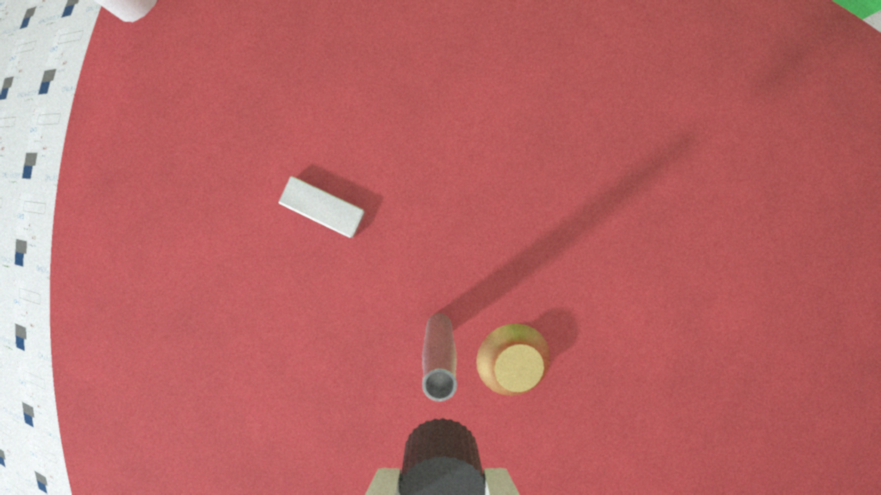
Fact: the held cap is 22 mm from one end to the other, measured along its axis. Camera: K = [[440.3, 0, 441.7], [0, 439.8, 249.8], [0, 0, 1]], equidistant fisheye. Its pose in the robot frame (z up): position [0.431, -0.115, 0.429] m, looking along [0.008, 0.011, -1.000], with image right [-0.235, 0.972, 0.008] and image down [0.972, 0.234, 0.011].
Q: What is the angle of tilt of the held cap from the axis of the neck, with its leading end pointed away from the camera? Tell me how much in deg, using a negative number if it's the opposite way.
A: -1
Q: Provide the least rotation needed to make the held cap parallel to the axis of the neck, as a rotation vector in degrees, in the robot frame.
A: [1, -1, 0]
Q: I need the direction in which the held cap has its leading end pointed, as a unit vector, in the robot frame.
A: [-0.01, -0.01, -1.00]
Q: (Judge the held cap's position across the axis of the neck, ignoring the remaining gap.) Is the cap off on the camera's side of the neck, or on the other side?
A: the other side
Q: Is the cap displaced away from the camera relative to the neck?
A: Yes
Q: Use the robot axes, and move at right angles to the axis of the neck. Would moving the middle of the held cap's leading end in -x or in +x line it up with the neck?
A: -x
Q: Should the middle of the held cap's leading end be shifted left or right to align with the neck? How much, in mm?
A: 0.2 mm left
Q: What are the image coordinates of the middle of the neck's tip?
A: (439, 385)
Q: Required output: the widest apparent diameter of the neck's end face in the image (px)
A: 35
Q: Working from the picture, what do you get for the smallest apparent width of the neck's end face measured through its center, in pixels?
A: 32
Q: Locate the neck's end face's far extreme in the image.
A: (439, 401)
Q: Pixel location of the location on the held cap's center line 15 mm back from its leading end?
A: (442, 477)
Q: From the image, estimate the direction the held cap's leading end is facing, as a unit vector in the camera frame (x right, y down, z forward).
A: [-0.02, -0.02, 1.00]
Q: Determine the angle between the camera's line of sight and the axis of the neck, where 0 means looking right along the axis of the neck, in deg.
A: 18
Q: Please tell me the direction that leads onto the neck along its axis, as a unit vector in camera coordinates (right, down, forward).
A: [-0.01, -0.01, 1.00]
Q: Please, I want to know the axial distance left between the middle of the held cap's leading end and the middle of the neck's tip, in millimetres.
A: 42.7
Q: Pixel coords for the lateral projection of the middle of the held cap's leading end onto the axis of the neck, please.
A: (440, 433)
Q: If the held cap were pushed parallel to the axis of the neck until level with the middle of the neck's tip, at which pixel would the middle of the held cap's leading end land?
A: (440, 399)
